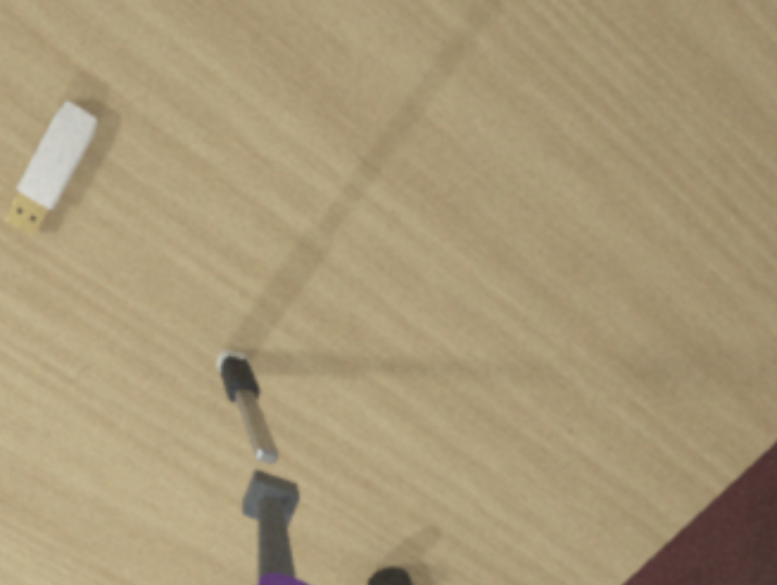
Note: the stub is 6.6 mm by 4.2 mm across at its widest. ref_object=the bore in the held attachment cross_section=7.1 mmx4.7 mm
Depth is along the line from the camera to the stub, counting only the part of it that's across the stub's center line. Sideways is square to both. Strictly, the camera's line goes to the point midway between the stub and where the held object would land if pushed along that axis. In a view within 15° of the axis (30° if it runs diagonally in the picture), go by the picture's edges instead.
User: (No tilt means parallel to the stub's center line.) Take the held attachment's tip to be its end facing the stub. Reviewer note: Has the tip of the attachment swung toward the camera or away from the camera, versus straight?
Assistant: The tip has swung 12° away from the camera.
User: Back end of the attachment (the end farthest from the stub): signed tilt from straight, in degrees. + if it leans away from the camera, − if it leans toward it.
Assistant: -12°
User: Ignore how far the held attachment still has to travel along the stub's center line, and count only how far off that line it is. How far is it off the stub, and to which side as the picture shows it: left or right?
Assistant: 2.8 mm to the left
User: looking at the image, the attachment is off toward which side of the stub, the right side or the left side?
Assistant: the left side
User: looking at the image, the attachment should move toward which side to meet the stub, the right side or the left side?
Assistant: the right side
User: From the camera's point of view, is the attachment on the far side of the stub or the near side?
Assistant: The near side
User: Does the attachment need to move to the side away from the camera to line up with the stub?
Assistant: Yes
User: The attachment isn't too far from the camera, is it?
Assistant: No, it isn't.
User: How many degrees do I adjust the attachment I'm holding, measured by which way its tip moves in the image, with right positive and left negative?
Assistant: -5°
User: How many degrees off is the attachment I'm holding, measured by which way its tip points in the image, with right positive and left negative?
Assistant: 5°
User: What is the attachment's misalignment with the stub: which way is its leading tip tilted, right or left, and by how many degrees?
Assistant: Right, 5 degrees
